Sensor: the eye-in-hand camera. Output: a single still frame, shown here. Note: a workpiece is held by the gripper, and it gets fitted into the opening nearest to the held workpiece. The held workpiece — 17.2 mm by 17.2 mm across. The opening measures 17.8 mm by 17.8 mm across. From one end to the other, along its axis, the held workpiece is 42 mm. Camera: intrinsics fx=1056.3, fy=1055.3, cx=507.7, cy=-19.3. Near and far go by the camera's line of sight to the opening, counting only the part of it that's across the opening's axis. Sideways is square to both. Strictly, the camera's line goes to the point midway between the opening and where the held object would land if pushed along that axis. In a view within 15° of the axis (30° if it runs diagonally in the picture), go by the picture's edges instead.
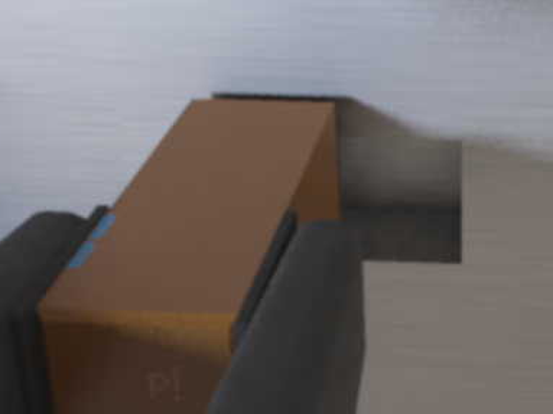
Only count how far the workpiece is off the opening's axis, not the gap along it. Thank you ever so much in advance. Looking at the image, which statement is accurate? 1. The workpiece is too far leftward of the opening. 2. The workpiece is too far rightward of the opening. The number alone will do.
1
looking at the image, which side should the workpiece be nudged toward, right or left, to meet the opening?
right
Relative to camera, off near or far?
Near
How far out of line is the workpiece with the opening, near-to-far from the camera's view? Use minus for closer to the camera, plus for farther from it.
-1 mm
